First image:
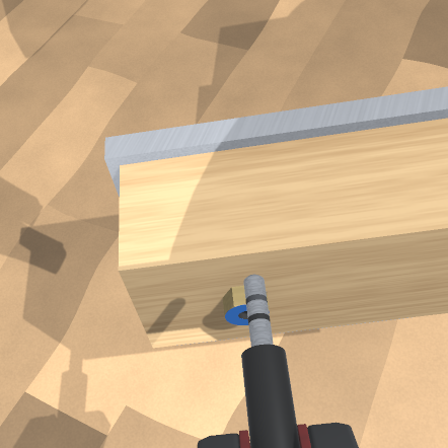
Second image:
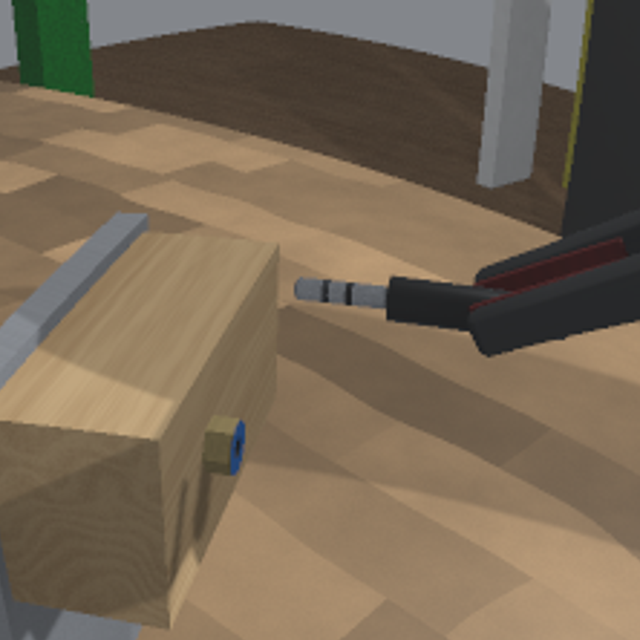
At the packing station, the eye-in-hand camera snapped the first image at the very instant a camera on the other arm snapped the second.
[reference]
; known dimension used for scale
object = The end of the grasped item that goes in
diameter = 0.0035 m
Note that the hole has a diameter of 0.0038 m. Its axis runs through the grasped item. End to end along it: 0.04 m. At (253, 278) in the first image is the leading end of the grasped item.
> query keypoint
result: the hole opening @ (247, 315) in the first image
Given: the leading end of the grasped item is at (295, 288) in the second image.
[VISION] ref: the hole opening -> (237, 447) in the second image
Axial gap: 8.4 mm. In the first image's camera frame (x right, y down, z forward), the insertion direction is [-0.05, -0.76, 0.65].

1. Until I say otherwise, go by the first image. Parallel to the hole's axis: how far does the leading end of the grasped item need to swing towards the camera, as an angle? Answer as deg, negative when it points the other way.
2
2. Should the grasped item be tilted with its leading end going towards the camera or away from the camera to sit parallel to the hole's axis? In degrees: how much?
towards, 2°
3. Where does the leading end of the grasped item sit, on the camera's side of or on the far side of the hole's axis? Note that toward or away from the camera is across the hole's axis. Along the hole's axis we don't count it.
camera's side
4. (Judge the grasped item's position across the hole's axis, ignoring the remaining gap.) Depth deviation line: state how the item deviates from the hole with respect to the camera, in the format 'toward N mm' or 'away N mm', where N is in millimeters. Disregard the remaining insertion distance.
toward 29.3 mm
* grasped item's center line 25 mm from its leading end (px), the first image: (272, 425)
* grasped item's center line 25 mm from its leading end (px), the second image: (463, 308)
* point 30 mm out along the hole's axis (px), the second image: (417, 477)
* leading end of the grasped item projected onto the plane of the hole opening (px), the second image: (241, 281)
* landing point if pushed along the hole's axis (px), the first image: (247, 237)
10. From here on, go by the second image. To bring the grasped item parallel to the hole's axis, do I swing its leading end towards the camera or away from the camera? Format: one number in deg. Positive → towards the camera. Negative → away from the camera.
2
